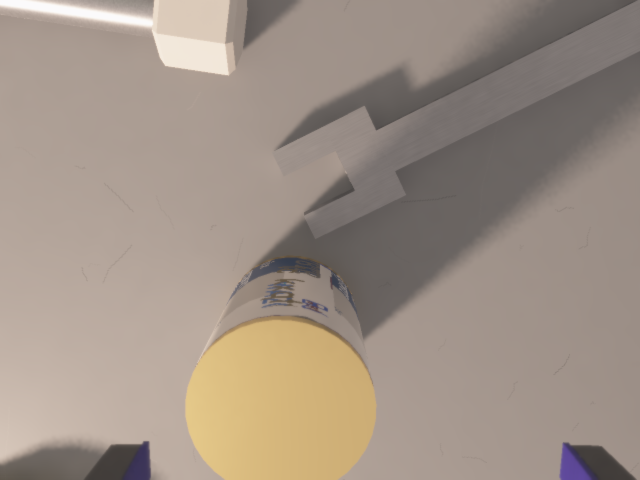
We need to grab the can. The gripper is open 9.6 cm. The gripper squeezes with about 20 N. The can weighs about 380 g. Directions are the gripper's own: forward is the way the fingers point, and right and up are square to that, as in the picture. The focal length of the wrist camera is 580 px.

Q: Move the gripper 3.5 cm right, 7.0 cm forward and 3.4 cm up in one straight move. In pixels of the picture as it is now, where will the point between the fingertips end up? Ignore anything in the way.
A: (447, 254)

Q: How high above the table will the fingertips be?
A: 12.5 cm

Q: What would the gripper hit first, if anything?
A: Nothing

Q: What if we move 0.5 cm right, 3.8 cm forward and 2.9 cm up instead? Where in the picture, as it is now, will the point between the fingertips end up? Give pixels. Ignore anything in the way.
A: (366, 293)
